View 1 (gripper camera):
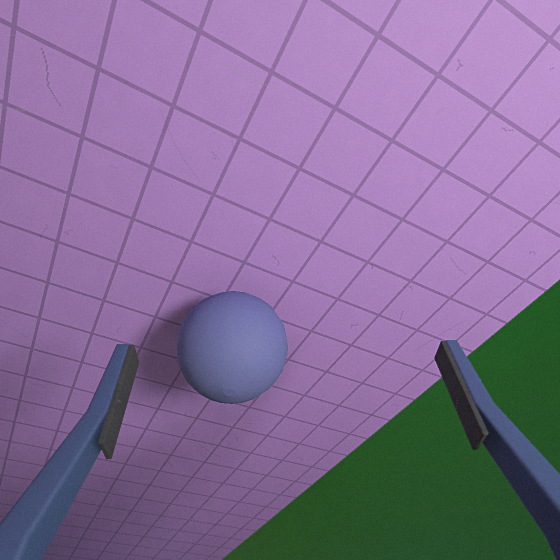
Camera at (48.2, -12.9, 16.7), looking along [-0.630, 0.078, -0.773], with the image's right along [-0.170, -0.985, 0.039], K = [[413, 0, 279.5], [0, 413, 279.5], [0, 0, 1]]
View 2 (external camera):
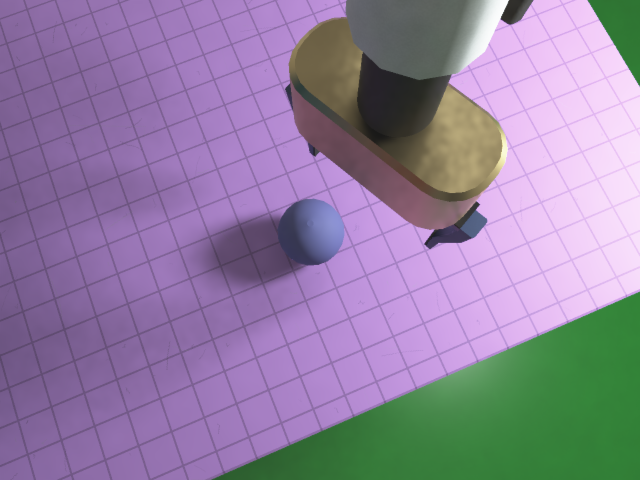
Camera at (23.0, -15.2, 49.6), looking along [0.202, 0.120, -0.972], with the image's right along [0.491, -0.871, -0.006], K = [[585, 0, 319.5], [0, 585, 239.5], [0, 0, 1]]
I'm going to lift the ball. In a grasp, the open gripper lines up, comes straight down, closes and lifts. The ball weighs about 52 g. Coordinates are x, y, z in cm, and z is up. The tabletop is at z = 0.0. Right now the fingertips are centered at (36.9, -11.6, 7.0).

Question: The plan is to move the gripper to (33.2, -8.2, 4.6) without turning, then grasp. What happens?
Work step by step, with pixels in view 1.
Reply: Open fingertips: (109, 376) and (340, 372)
Their height above the table: 4.6 cm
Way in: clear.
The fingers overlap it by 0.9 cm from their tips.
They meet a corner or a slope.
That's too steep for friction to hold.
Answer: It slips out of the fingers as they lift.

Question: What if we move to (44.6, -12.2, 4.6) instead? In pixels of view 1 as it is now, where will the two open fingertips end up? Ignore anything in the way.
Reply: (68, 107) and (447, 112)

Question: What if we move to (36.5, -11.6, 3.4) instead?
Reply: (159, 293) and (409, 292)

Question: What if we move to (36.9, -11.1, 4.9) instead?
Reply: (134, 314) and (404, 311)

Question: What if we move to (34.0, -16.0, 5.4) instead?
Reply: (274, 355) and (524, 352)

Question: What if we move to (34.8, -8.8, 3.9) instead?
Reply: (110, 340) and (348, 338)

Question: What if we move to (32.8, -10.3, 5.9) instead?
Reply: (150, 398) and (392, 394)

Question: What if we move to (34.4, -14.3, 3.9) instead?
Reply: (232, 326) and (469, 324)
